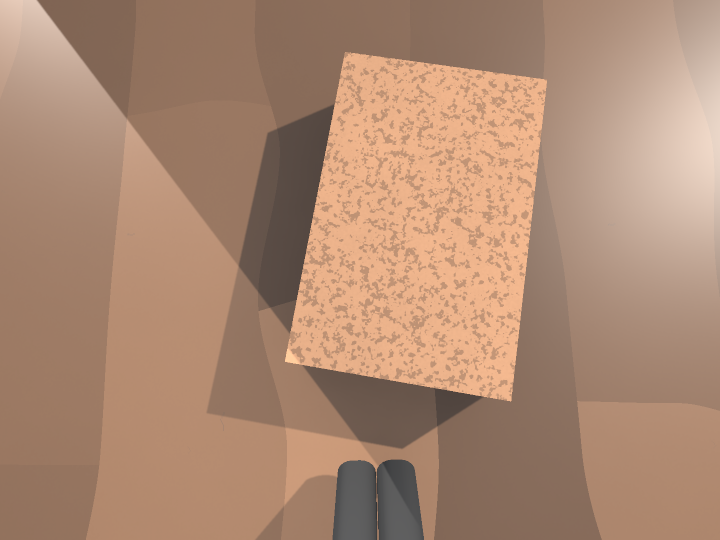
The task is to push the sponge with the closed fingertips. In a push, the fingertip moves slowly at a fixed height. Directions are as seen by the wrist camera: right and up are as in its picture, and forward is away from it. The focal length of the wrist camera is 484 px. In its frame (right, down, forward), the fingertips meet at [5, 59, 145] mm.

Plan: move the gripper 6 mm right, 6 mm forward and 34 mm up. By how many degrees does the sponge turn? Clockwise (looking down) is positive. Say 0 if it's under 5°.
0

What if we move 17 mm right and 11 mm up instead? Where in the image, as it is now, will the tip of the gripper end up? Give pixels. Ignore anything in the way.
[431, 432]

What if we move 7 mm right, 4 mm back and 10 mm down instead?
[402, 507]
